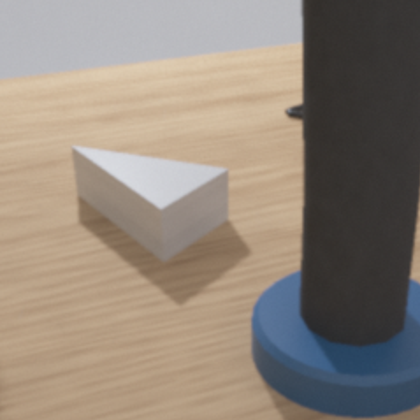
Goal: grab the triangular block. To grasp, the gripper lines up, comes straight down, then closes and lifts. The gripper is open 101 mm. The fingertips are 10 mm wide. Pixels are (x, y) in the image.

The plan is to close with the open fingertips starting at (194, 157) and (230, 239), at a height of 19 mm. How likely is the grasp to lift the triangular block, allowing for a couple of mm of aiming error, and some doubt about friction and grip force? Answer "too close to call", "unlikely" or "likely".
too close to call
